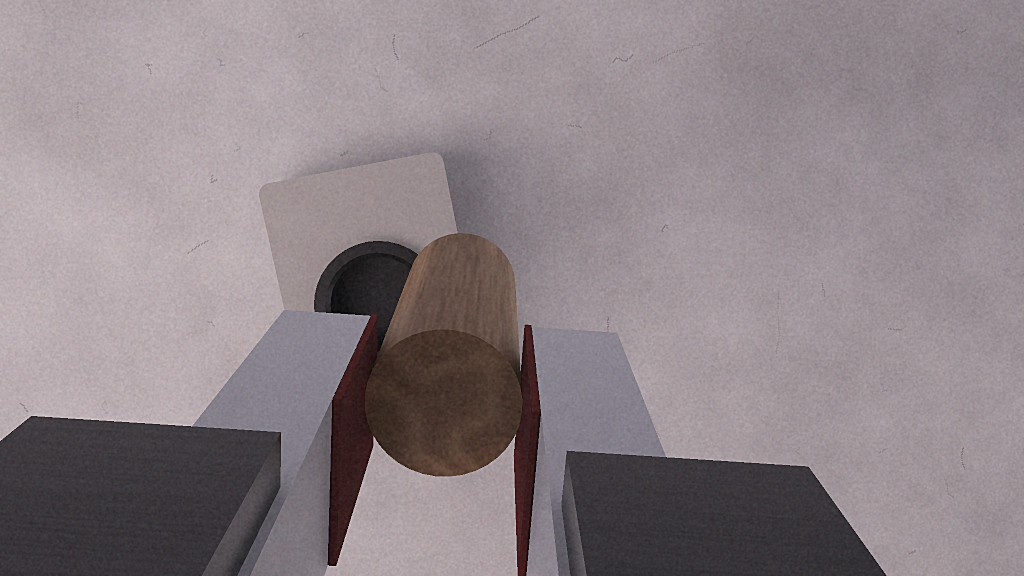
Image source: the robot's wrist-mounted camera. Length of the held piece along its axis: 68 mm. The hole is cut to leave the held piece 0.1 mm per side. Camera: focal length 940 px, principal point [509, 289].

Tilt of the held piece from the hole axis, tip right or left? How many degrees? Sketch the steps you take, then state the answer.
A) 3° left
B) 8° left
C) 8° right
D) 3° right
Tip at [462, 285]
50 mm back along its center line: [450, 363]
If it were straight, that would be at [468, 318]
The difference has a component of 18.4 px left
At about 6.09 px/mm, that's 18.4 / 6.09 = 3.0 mm
Its back end leans asin(3.0 / 50) = 3° that way, so its tip points right
=> D
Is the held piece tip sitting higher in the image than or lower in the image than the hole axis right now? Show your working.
Tip at [462, 285], hole at [378, 305]
Gap along the axis ≈ 26.4 mm
Pushed straight in, it lands at [459, 273]
Its miss has a component of 31.0 px toward the top of the picture
Scale that way ≈ 4.07 px/mm
Offset = 31.0 / 4.07 = 7.6 mm
=> Higher
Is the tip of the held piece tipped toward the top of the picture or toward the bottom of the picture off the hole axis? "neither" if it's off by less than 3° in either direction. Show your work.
Tip at [462, 285]
50 mm back along its center line: [450, 363]
If it were straight, that would be at [468, 318]
The difference has a component of 44.6 px toward the bottom of the picture
At about 6.0 px/mm, that's 44.6 / 6.0 = 7.4 mm
Its back end leans asin(7.4 / 50) = 9° that way, so its tip points toward the top of the picture
=> Up
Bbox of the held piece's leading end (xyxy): [409, 233, 515, 335]
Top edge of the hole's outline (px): [377, 257]
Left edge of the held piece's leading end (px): [408, 285]
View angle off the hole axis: 8°
